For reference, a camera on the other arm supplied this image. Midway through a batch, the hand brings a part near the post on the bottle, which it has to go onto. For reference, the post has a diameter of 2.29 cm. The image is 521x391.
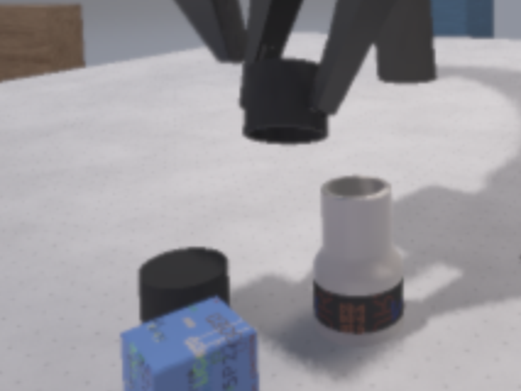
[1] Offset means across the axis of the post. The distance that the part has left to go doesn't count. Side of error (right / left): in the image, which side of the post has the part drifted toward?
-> Left
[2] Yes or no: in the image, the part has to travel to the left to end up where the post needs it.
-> No
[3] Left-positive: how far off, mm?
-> 22 mm
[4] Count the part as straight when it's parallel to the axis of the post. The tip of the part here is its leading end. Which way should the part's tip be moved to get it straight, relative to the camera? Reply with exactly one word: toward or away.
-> away
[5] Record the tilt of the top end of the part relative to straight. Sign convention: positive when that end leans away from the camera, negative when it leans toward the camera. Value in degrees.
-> 28°
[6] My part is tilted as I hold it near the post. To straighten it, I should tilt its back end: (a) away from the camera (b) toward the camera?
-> b
